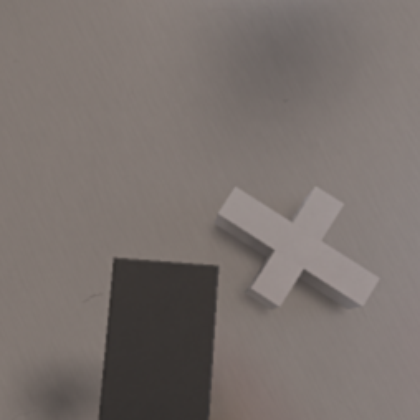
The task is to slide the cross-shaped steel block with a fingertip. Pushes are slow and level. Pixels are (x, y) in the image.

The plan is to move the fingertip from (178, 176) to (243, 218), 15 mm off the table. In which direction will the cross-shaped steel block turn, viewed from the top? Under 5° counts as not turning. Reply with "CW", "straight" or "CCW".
straight
